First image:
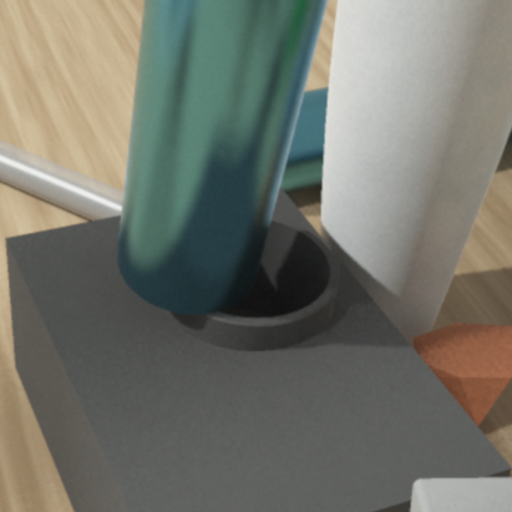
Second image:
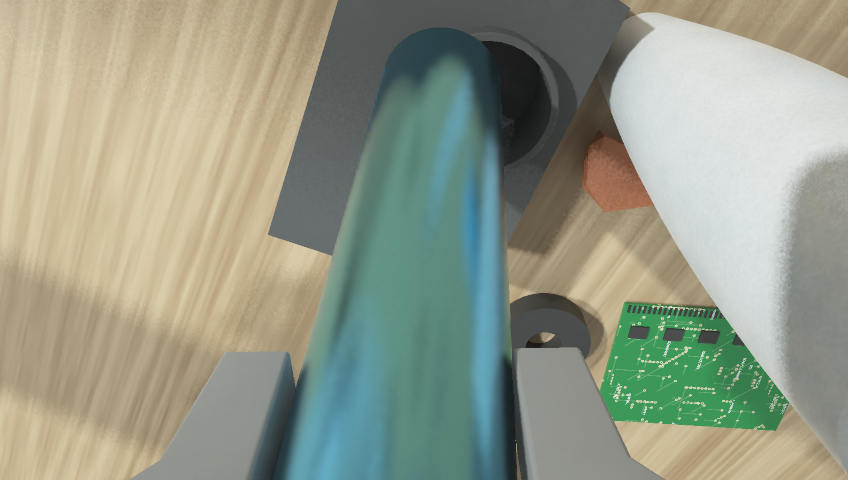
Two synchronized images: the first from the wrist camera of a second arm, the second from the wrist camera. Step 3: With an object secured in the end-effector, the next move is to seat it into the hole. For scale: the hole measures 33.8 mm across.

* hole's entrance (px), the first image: [249, 264]
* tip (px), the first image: [187, 260]
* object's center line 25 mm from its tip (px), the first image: [204, 169]
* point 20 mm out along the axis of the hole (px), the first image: [257, 184]
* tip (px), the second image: [441, 85]
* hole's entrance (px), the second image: [484, 108]
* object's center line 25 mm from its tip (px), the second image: [435, 137]
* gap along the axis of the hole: 0.27 cm
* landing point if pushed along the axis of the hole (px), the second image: [440, 81]
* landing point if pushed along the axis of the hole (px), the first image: [187, 270]

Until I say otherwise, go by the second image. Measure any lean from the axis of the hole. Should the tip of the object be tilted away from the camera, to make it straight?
Yes

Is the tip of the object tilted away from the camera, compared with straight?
No

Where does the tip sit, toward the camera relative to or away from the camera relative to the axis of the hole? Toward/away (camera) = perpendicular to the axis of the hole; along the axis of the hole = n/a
toward

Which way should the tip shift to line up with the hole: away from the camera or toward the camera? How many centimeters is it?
away, 0.84 cm

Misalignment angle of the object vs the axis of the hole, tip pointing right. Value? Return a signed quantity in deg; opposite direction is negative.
5

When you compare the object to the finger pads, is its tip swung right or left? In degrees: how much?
right, 4°

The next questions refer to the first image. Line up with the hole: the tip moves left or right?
right

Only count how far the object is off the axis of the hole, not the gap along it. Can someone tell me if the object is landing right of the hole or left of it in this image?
It's landing left of it.

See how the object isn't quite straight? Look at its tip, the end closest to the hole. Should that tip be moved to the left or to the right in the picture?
Right

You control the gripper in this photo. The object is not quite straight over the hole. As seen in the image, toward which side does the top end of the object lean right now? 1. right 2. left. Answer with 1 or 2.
1
